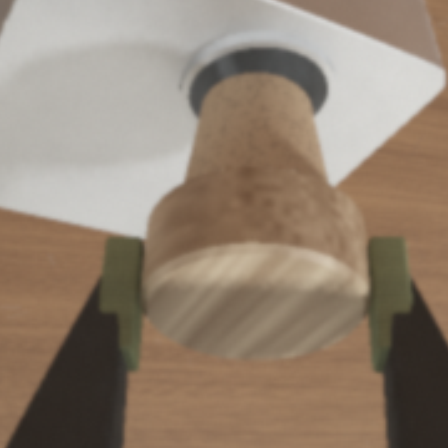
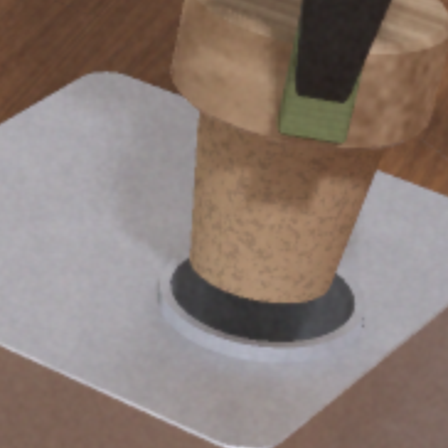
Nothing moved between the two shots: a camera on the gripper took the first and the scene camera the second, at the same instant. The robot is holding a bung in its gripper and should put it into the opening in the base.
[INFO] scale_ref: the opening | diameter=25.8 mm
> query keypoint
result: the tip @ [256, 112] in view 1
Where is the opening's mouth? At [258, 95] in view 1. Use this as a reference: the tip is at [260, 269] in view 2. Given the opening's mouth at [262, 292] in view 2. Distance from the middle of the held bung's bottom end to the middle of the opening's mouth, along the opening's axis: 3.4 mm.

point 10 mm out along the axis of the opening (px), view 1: [263, 138]
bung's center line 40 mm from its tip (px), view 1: [255, 305]
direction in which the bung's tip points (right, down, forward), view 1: [0.00, -0.83, 0.56]
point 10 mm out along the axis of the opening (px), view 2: [271, 231]
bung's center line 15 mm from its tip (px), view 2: [281, 172]
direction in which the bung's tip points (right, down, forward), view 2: [-0.11, 0.87, 0.49]
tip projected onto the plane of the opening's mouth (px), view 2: [257, 289]
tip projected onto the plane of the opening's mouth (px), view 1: [255, 97]

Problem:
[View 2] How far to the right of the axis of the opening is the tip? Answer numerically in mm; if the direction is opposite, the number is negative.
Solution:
-1

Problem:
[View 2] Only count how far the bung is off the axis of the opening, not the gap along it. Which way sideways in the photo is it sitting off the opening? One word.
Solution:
left

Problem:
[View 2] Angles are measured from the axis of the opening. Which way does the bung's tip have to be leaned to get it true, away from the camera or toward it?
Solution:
Away

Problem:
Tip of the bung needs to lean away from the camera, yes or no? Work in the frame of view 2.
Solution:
Yes

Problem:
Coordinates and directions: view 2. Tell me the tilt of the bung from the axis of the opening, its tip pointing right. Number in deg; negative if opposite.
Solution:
-4

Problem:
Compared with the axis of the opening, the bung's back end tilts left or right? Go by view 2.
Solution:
right

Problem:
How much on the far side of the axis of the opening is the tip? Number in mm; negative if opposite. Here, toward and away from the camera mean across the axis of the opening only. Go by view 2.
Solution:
1

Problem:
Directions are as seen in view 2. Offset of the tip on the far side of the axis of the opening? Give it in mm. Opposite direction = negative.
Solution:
1
